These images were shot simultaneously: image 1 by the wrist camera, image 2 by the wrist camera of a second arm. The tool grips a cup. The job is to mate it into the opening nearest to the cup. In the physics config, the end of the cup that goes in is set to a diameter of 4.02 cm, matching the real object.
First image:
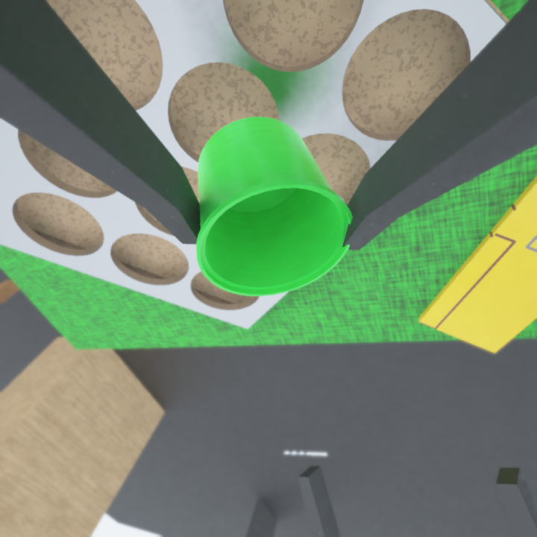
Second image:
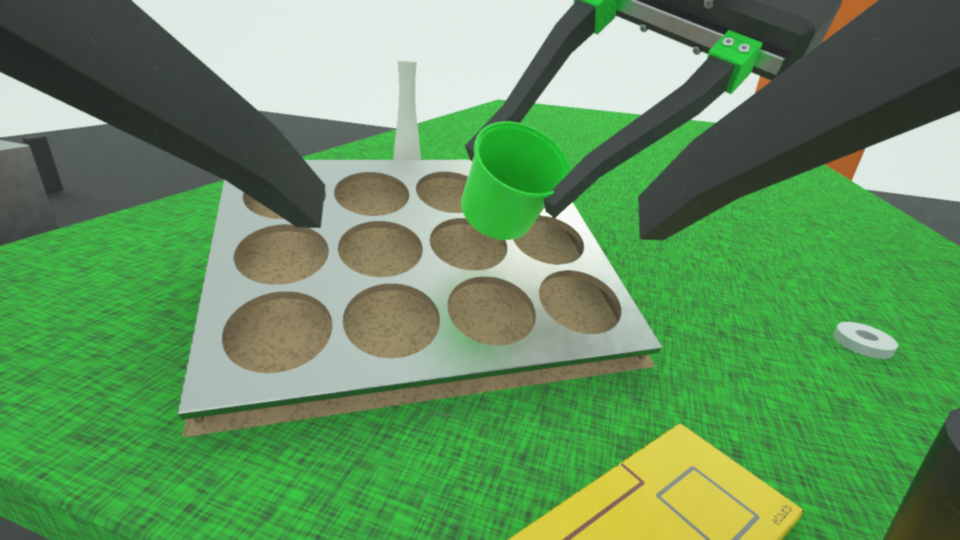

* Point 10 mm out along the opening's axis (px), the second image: (471, 229)
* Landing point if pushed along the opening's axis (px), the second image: (486, 256)
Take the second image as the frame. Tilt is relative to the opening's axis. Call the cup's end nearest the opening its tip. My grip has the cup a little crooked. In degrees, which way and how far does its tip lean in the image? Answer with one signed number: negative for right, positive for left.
9°
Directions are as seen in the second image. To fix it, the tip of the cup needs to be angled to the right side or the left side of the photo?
It needs to be angled to the right side.
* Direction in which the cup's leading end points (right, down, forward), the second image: [-0.28, 0.53, 0.80]
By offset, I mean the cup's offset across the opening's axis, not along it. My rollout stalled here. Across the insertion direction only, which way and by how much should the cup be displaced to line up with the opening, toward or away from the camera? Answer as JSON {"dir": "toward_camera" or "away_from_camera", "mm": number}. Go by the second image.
{"dir": "away_from_camera", "mm": 9}
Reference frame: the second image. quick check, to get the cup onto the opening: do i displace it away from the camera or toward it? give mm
away from the camera, 9 mm
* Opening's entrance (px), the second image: (469, 242)
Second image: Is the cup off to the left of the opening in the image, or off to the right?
It's off to the right.
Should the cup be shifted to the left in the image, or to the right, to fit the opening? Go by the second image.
It should be shifted to the left.
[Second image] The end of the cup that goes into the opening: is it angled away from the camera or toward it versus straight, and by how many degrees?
Away from the camera, 11°
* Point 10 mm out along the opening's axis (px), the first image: (221, 135)
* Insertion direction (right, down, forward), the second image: [-0.16, 0.70, 0.69]
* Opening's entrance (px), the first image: (224, 123)
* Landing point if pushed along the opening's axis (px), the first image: (258, 124)
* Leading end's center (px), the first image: (254, 170)
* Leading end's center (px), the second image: (497, 209)
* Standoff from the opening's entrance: 35 mm
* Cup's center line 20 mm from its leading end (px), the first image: (264, 207)
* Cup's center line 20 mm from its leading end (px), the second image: (509, 184)
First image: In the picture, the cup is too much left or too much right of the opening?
Too much right
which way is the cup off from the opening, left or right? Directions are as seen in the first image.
right
